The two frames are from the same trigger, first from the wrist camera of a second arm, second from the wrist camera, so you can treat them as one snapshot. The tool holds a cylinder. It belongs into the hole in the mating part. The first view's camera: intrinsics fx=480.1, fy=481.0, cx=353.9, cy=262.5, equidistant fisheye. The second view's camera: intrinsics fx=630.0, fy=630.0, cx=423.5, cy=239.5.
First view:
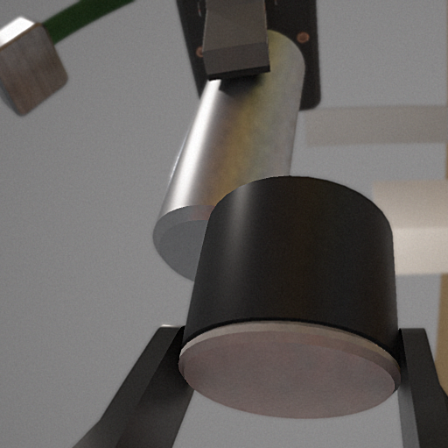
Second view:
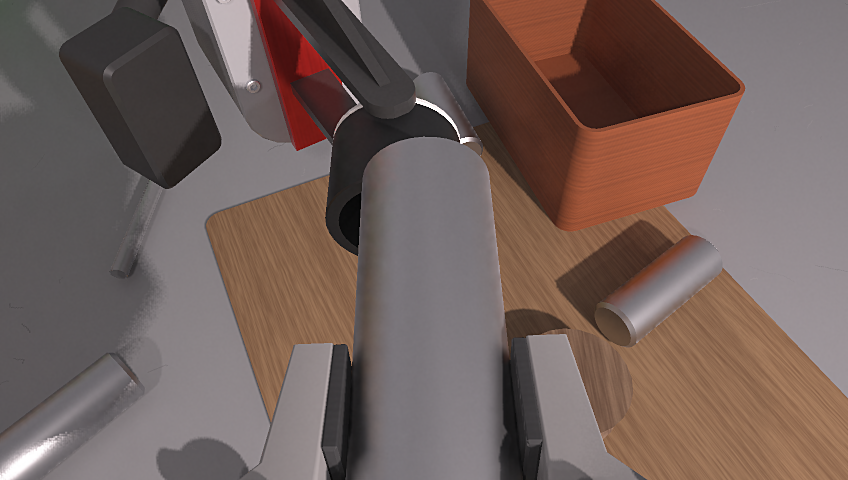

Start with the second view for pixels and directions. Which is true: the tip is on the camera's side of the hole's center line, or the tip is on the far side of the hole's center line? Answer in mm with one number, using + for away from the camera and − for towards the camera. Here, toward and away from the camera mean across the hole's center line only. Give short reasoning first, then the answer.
The second view: tip at [425, 176], hole at [395, 223]
The first view: tip at [213, 257], hole at [299, 241]
Let g be the gap along the axis, d the offset away from the second view's camera, and s the offset to the right in the second view
s ≈ 7.0 mm
In the second view it looks -10.4 mm out along the axis: 0.78 g + 0.63 d - 0.02 s = -10.4
In the first view it looks -17.5 mm across the axis (right is positive): 0.98 d + 0.2 s = -17.5
Solving: g = 2.4 mm, d = -19.3 mm
So: -19.3
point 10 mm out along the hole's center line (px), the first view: [303, 201]
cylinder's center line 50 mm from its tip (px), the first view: [248, 109]
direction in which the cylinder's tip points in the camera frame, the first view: [0.00, 0.81, -0.58]
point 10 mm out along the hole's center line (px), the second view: [395, 257]
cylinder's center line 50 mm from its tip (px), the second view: [431, 392]
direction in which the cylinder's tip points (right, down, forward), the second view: [-0.02, -0.79, 0.61]
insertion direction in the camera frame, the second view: [-0.02, -0.79, 0.61]
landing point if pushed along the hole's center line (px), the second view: [425, 168]
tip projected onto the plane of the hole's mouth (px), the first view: [211, 266]
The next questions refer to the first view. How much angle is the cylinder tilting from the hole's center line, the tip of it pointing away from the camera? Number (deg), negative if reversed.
0
